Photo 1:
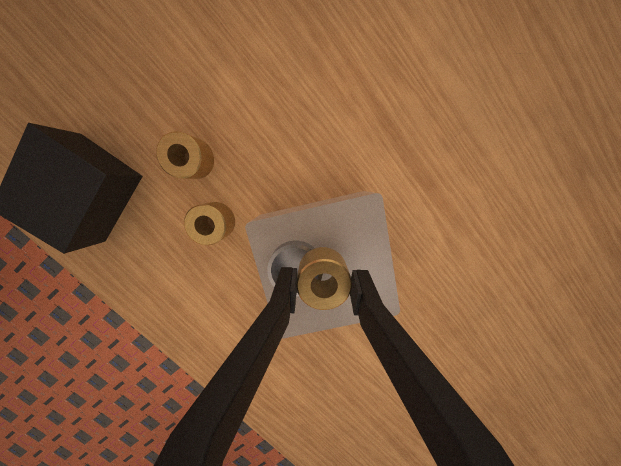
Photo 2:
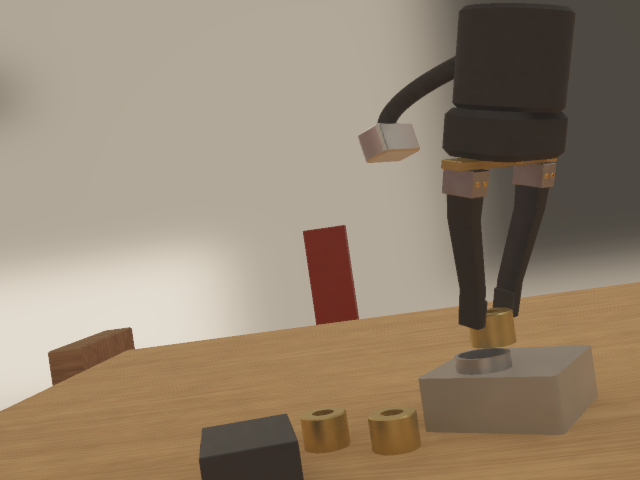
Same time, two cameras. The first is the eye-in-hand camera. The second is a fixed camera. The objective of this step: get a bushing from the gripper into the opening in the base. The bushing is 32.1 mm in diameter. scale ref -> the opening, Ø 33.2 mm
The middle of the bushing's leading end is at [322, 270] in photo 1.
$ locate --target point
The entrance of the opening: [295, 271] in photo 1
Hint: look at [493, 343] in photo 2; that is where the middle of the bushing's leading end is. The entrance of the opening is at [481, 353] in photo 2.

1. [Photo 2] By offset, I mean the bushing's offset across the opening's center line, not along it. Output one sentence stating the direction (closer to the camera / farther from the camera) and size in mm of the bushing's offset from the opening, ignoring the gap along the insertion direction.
The bushing is 16.6 mm farther from the camera.

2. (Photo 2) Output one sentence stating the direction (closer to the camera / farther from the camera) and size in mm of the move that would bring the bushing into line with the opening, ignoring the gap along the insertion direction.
Move it 16.6 mm closer to the camera.

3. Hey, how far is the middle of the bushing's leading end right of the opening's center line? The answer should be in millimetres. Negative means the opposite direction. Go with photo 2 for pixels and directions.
8.8

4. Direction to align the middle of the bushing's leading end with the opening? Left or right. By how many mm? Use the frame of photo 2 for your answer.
Left, 8.8 mm

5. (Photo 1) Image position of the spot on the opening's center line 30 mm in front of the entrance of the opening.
[291, 292]

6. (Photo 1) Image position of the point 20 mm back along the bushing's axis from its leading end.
[323, 283]

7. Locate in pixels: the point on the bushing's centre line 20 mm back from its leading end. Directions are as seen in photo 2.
[489, 315]

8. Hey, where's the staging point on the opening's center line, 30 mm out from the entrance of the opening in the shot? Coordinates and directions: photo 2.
[475, 310]

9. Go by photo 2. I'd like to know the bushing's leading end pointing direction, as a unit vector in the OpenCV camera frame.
[0.15, 0.99, 0.03]

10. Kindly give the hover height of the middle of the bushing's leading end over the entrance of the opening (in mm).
3.3 mm

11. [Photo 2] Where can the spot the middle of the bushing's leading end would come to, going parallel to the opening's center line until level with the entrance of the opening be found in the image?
[494, 348]

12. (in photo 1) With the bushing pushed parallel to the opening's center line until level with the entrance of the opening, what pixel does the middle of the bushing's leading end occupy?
[322, 268]

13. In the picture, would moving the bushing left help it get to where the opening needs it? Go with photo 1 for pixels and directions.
Yes

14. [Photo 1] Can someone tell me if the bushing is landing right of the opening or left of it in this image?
It's landing right of it.
